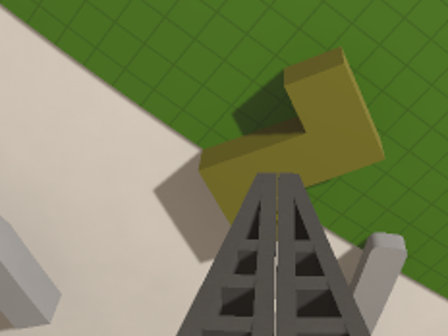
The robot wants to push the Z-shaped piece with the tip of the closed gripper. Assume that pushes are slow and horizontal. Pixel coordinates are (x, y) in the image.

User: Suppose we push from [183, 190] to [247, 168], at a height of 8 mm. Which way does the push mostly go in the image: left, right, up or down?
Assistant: right

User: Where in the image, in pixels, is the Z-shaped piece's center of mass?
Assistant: [291, 155]

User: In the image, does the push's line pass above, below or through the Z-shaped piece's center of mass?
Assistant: Through it

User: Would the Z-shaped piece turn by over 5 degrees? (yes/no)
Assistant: no
